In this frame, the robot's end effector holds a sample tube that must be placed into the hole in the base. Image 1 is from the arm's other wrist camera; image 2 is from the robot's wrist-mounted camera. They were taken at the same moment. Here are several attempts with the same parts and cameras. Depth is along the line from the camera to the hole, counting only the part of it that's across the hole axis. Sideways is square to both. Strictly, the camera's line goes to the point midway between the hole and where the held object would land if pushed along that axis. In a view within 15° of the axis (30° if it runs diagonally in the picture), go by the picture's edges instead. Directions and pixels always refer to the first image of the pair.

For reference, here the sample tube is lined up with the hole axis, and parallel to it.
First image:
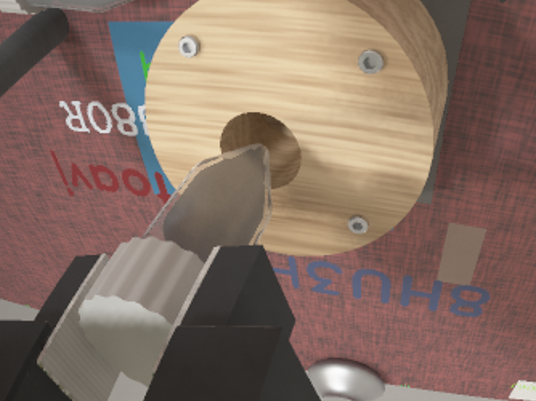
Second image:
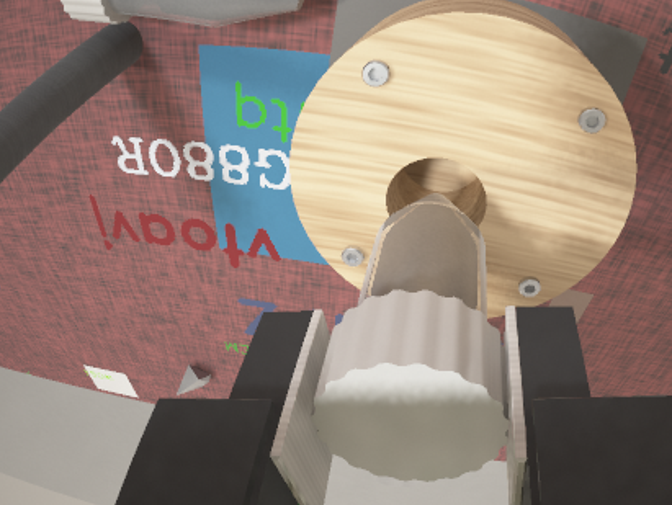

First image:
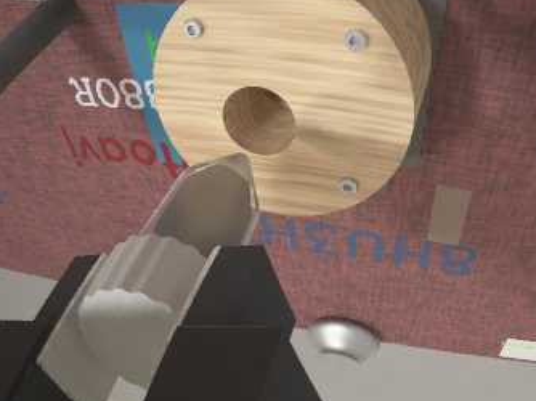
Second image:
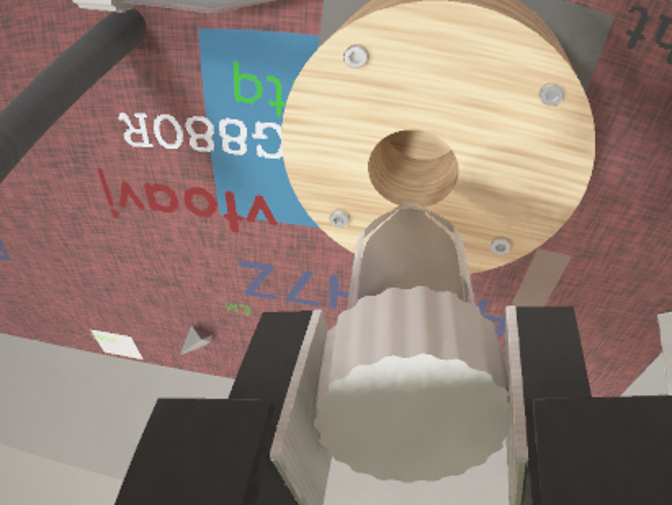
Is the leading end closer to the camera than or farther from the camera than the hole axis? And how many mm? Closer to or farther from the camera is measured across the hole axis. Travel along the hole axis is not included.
farther, 0.9 mm

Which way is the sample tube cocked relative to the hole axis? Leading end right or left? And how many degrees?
0°

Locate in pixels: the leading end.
[240, 161]

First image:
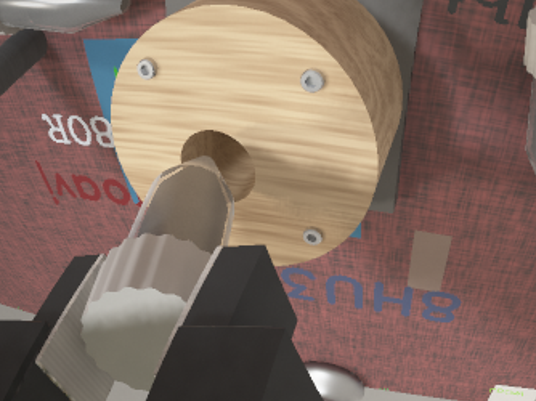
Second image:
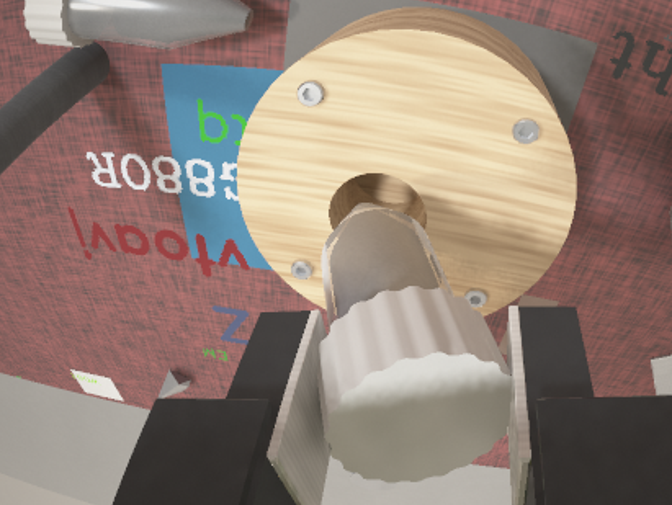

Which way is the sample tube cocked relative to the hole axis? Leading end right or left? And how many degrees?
left, 10°

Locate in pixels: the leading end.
[205, 165]

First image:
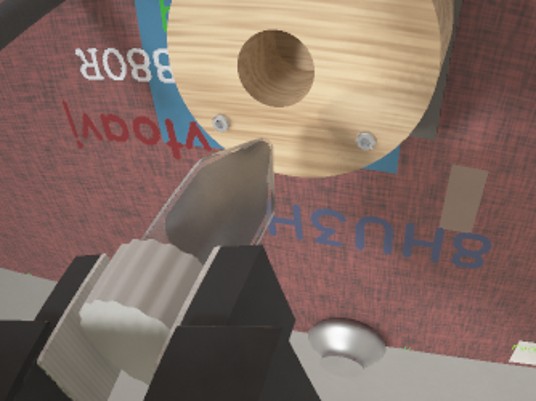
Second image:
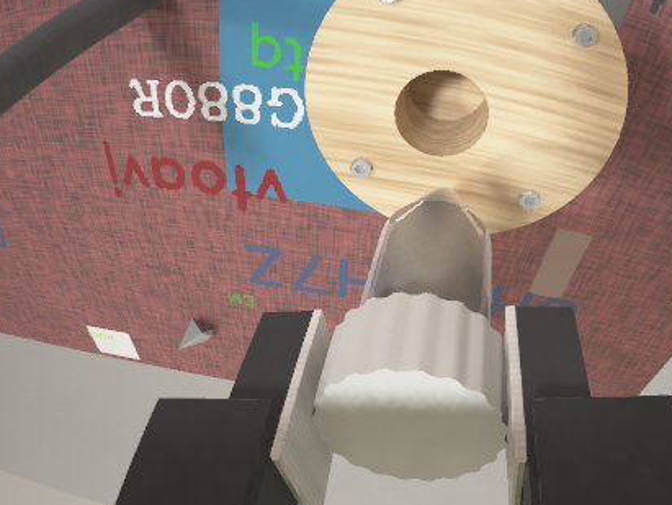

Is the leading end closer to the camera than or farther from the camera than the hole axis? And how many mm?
farther, 8.2 mm

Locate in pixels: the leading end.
[263, 146]

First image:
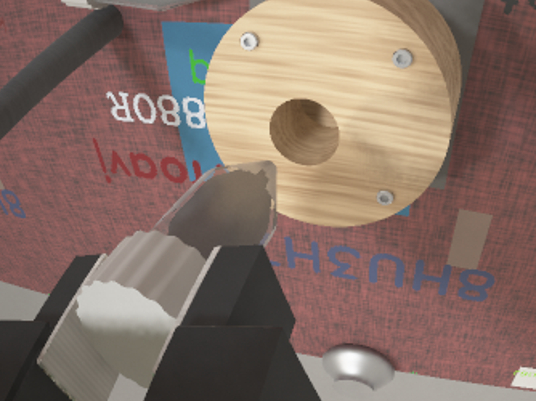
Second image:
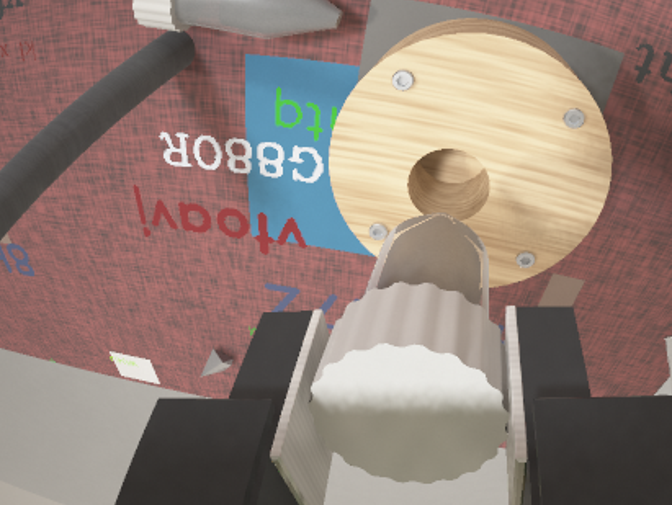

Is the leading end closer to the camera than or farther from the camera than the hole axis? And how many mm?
closer, 2.2 mm

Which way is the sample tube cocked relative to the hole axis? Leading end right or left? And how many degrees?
right, 3°

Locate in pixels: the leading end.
[267, 169]
